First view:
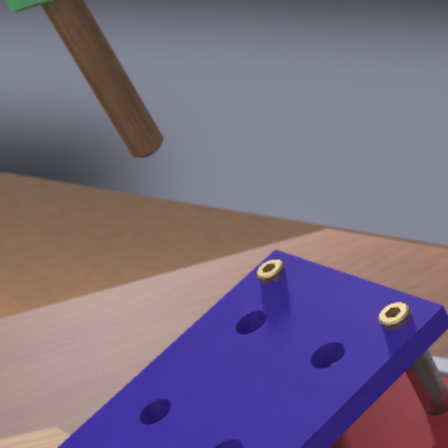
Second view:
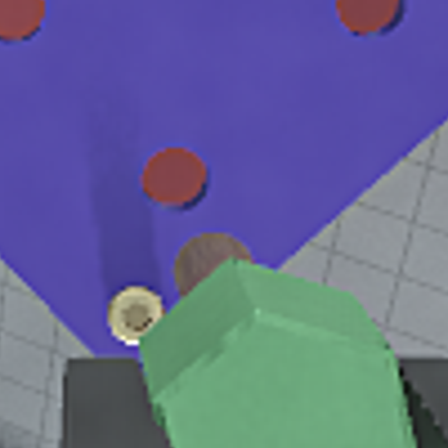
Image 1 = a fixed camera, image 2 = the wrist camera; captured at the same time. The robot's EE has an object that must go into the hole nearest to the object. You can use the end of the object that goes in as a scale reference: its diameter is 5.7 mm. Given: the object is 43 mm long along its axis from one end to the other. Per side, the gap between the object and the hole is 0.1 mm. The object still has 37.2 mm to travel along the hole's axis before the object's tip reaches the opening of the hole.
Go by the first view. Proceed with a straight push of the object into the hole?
Yes. It's lined up and straight, so guide it straight in.
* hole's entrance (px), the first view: (251, 322)
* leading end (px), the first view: (149, 150)
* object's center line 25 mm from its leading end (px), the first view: (67, 10)
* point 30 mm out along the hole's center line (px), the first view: (171, 186)
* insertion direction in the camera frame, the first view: [0.43, 0.71, 0.55]
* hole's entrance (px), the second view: (175, 180)
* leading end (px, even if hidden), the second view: (212, 268)
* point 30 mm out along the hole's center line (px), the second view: (204, 247)
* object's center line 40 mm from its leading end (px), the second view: (280, 428)
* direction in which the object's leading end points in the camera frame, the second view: [0.14, -0.11, 0.98]
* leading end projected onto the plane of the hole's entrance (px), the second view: (175, 181)
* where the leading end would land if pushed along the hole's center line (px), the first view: (251, 322)
